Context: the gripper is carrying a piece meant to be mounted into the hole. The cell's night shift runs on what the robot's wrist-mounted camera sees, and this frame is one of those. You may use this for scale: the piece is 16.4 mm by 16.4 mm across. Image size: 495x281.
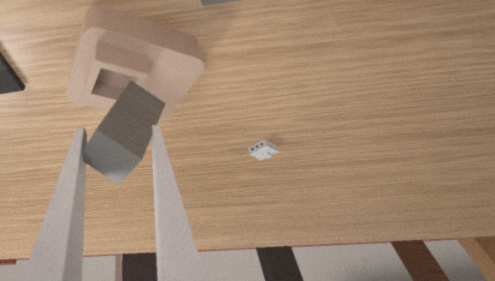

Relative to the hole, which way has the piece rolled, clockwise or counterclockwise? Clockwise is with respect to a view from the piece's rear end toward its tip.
Clockwise
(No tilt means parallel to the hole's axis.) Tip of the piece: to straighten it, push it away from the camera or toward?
Toward
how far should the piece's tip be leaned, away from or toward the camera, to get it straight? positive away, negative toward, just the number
-15°
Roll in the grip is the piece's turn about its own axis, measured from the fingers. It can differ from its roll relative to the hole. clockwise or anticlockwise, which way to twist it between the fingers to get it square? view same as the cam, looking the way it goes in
anticlockwise
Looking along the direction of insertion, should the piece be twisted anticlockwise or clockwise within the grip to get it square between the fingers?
anticlockwise
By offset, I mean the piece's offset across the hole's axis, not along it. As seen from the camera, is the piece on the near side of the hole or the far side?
near
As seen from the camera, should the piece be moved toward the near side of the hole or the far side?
far
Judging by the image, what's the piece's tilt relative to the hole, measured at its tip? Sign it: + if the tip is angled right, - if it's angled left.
20°
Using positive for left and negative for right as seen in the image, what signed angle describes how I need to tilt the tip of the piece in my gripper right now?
20°
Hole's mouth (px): (113, 86)
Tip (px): (138, 105)
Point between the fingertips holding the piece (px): (118, 129)
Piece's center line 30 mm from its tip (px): (110, 155)
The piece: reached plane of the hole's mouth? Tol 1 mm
No
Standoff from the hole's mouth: 13 mm
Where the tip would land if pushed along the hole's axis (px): (137, 82)
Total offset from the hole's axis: 11 mm
